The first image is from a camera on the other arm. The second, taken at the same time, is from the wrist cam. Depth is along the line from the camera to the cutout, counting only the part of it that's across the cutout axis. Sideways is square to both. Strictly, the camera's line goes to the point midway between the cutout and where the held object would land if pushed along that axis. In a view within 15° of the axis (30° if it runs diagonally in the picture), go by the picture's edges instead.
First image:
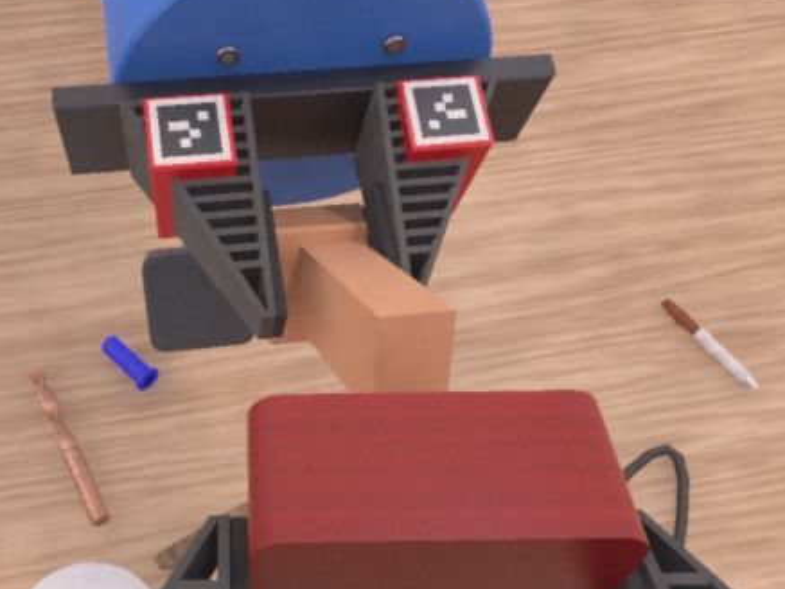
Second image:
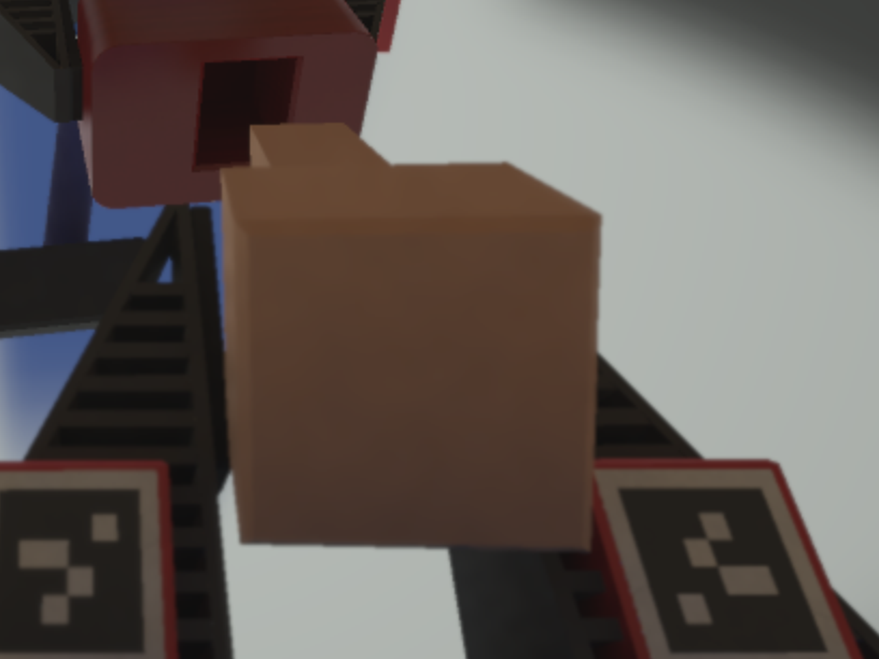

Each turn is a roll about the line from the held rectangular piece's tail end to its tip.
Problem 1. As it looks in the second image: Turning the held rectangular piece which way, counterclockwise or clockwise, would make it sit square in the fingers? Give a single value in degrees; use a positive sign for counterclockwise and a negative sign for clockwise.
-2

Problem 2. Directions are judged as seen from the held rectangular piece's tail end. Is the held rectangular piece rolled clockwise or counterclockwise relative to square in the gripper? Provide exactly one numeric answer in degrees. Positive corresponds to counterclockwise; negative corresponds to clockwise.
2
